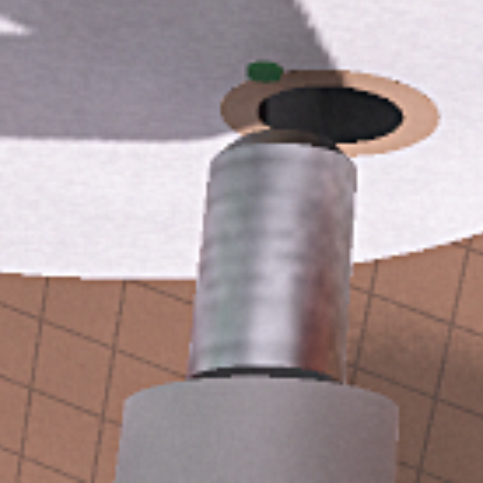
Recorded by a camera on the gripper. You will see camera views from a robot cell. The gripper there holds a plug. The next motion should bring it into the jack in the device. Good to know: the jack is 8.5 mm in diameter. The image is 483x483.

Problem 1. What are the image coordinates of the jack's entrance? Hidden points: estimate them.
[330, 114]
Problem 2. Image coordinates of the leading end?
[285, 147]
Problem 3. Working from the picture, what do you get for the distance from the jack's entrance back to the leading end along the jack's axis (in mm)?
2.8
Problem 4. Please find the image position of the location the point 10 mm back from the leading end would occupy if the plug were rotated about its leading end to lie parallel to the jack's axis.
[267, 328]
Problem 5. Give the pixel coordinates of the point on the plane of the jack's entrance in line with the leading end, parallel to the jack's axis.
[290, 99]
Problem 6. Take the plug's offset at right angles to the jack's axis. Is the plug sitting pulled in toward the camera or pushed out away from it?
Pulled in toward the camera, 1.9 mm.
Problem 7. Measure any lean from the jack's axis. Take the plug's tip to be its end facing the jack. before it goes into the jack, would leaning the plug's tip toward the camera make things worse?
yes
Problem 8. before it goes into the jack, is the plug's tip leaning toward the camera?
yes
